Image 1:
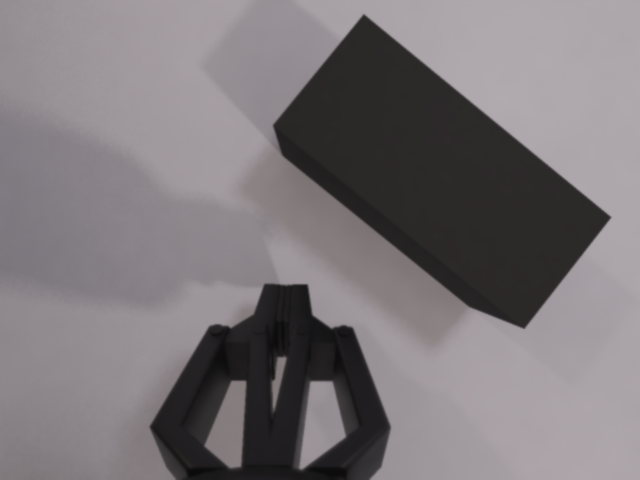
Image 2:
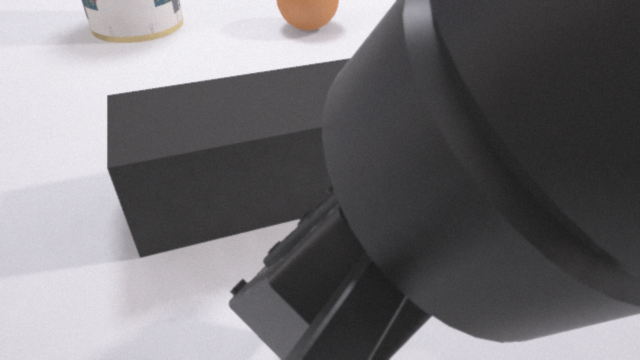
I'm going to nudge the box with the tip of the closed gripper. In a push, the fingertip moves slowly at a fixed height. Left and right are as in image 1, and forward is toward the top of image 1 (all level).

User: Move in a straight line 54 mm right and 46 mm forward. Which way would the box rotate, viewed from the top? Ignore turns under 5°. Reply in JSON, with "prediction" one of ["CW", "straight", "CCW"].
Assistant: {"prediction": "straight"}

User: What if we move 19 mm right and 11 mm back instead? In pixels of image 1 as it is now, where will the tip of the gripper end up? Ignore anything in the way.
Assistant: (329, 327)

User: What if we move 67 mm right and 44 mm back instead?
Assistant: (437, 401)

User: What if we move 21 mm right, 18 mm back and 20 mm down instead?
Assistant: (330, 331)
